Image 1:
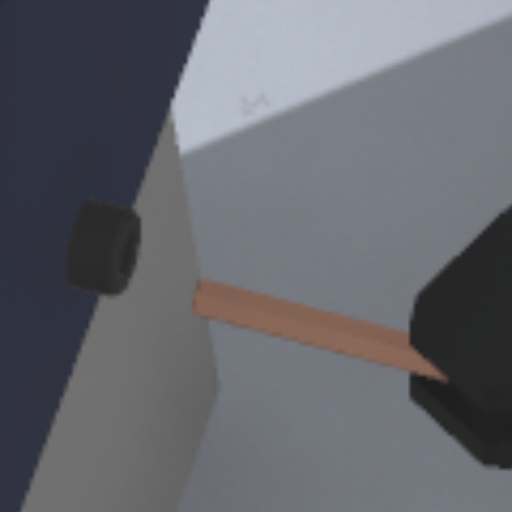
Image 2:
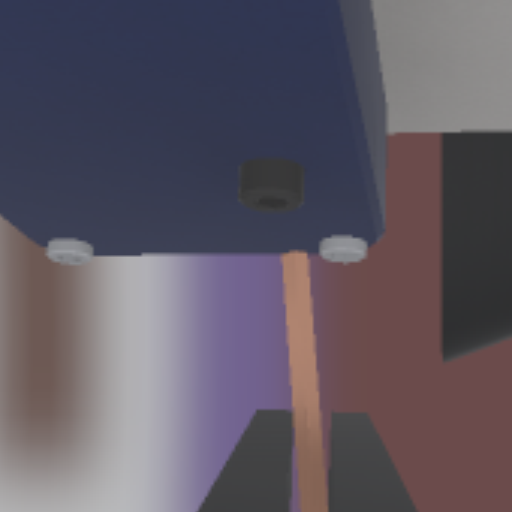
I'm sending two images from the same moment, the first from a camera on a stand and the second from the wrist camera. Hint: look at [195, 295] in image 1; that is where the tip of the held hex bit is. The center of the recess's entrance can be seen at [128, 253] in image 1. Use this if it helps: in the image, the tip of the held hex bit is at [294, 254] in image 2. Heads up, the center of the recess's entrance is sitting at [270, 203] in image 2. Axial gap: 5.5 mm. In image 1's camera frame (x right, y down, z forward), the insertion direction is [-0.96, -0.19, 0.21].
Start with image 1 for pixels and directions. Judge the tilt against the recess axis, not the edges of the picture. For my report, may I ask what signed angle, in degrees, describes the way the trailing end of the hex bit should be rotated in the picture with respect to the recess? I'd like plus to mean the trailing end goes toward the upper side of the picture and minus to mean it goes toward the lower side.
+3°

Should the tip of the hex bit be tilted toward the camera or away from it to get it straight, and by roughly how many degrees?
Away from the camera, 6°

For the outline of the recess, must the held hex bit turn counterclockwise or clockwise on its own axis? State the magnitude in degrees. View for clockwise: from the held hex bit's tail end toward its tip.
Hard to tell from this view: somewhere between 15 degrees clockwise and 16 degrees counterclockwise. I'd look again from closer, or from another side.

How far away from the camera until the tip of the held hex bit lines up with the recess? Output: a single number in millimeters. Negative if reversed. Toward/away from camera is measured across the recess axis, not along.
-1.8

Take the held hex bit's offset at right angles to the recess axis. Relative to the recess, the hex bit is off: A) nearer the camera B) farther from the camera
B

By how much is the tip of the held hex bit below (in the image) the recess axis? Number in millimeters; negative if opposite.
2.1
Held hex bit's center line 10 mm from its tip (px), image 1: [321, 329]
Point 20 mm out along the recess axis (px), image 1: [380, 307]
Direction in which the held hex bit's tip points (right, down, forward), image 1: [-0.96, -0.25, 0.12]
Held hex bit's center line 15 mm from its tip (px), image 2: [305, 394]
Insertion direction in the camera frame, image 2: [0.03, -0.98, 0.22]
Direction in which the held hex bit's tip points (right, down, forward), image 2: [-0.07, -0.97, 0.24]
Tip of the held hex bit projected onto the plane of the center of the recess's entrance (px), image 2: [296, 205]
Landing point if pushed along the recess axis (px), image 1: [128, 281]
